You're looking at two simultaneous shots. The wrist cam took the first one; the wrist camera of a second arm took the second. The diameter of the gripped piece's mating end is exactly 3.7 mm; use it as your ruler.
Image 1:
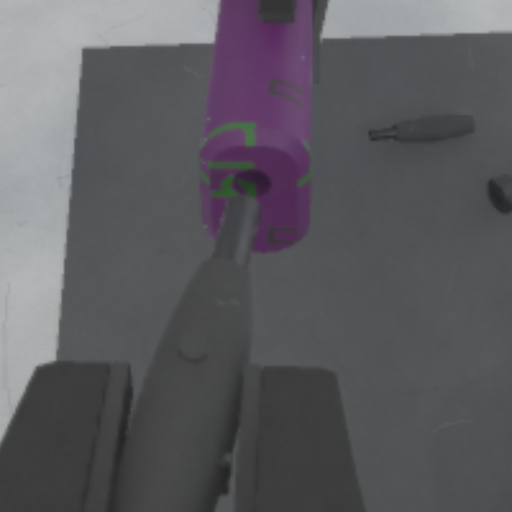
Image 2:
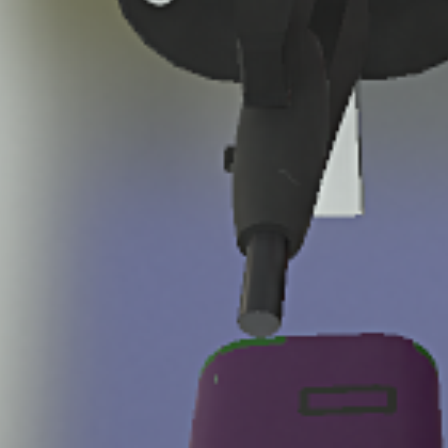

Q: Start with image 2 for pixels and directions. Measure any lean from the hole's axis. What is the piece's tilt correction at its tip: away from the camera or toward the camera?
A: The tip needs 9° toward the camera.
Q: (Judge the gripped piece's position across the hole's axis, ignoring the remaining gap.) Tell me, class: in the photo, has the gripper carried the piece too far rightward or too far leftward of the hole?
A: It has carried it too far leftward.
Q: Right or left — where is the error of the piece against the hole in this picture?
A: Left
